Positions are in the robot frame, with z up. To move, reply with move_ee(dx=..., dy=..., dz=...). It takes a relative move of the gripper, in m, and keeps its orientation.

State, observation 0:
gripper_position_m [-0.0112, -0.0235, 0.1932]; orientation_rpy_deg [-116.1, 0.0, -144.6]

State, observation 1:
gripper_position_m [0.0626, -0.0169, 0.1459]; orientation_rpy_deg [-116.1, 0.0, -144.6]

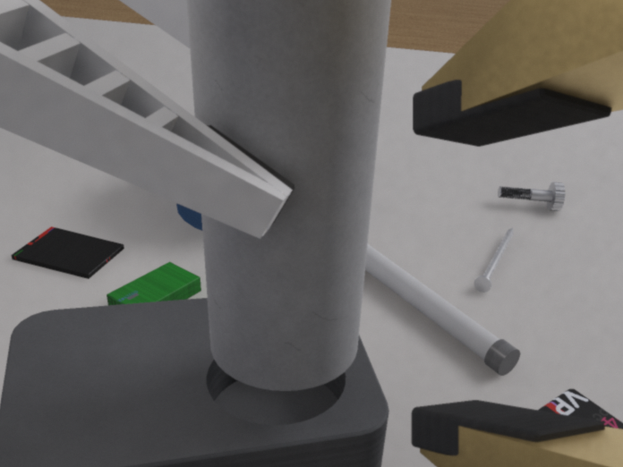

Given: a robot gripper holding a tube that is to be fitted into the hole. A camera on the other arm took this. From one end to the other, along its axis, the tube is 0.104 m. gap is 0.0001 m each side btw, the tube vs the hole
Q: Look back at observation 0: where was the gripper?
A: [-0.0112, -0.0235, 0.1932]
